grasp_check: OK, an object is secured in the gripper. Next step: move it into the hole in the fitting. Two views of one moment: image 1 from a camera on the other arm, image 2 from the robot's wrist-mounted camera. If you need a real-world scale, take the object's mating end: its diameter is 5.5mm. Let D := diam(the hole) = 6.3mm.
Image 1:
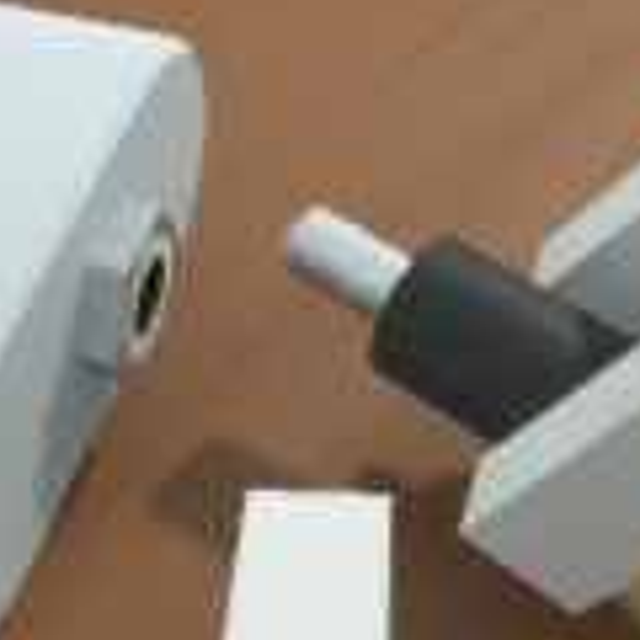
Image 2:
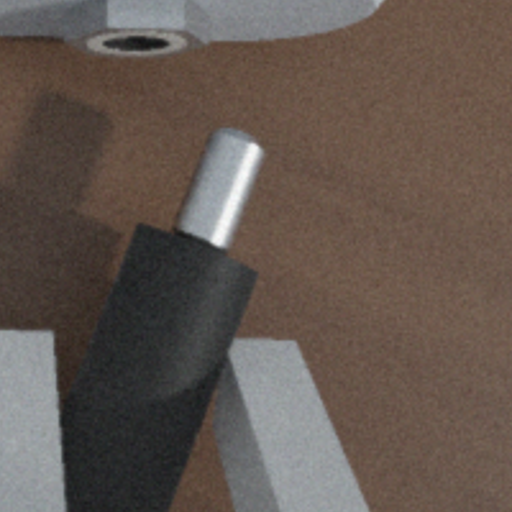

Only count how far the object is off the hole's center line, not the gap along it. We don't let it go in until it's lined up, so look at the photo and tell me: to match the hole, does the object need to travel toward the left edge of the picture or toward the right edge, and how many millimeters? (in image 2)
Toward the left edge, 9 mm

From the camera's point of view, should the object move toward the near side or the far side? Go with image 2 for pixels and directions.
Toward the near side.

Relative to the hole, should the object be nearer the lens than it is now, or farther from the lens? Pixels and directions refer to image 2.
Nearer

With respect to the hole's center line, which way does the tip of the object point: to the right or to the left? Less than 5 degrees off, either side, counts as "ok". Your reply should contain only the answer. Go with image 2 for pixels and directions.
Right

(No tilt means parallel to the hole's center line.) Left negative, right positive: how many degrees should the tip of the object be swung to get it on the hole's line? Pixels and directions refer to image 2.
-22°

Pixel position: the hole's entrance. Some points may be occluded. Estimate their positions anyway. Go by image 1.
(148, 297)

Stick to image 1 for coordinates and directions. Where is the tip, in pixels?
(298, 234)

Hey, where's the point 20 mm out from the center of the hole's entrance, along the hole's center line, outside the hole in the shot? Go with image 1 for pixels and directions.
(418, 356)

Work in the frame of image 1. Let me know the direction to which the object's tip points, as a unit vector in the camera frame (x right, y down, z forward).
[-0.80, -0.40, 0.46]

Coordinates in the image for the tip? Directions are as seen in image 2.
(241, 135)

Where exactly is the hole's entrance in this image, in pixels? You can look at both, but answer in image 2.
(136, 43)

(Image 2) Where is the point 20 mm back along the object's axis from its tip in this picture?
(159, 343)

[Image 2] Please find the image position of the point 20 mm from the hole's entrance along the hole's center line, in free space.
(137, 263)

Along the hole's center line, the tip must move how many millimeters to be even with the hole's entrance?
8 mm

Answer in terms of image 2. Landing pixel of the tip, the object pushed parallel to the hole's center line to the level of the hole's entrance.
(238, 47)

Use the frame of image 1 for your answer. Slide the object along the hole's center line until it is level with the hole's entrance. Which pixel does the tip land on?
(193, 212)
